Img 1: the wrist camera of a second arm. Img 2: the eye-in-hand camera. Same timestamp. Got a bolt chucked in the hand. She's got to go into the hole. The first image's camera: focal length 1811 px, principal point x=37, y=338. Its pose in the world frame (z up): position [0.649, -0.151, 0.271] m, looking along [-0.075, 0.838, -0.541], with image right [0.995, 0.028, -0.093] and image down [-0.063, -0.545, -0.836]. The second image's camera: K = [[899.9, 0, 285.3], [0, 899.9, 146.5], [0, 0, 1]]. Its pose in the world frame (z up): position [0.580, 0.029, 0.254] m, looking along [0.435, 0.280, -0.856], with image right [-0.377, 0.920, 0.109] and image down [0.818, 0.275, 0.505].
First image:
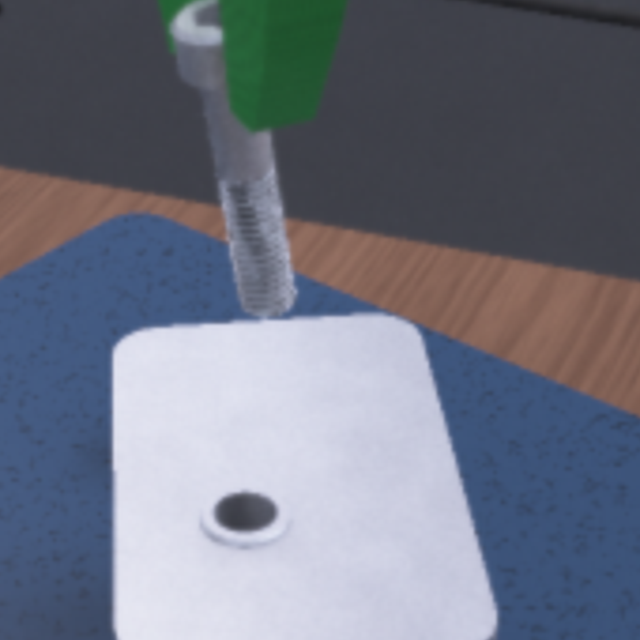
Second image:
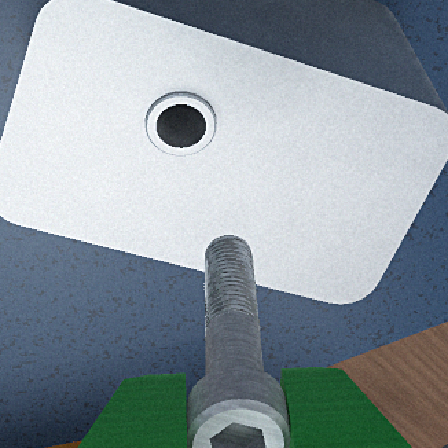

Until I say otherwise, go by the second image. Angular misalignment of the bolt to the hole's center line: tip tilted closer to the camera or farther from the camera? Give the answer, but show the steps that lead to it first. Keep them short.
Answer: If it were straight, the bolt would be seen about 37° from end-on
It's seen about 29° from end-on
Its back end leans 37 - 29 = 8° closer to the camera, so its tip points farther from the camera
Final answer: Farther
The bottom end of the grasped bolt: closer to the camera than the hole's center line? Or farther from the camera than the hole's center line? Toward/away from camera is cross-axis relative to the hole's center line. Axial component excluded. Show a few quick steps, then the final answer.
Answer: The second image: tip at x=228, y=255, hole at x=181, y=126
The first image: tip at x=268, y=301, hole at x=245, y=512
Let g be the gap along the axis, d the offset away from the second image's camera, and s the offset to the right in the second image
s ≈ 7.0 mm
In the second image it looks 21.2 mm out along the axis: 0.49 g + 0.87 d - 0.04 s = 21.2
In the first image it looks 29.3 mm out along the axis: 0.78 g + 0.26 d + 0.57 s = 29.3
Solving: g = 29.8 mm, d = 7.9 mm
Final answer: Farther
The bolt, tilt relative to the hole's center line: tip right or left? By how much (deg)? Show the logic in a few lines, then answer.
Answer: Tip at x=228, y=255
30 mm back along its center line: x=234, y=366
If it were straight, that would be at x=240, y=389
The difference has a component of 5.2 px left
At about 7.45 px/mm, that's 5.2 / 7.45 = 0.7 mm
Its back end leans asin(0.7 / 30) = 1° that way, so its tip points right
Final answer: Right, 1 degree
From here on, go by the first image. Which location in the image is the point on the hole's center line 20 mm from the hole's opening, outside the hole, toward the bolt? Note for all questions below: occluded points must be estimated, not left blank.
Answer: x=240, y=399
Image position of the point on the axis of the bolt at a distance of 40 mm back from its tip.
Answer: x=225, y=52
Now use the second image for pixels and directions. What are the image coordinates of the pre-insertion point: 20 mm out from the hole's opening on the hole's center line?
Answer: x=182, y=184
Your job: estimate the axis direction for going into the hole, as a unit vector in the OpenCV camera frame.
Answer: [-0.11, -0.51, 0.86]
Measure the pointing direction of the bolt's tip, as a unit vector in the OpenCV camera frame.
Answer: [-0.08, -0.38, 0.92]
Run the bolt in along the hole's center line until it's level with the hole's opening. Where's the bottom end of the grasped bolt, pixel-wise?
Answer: x=220, y=161
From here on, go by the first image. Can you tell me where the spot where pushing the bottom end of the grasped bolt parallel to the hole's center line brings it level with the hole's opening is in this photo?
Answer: x=273, y=470
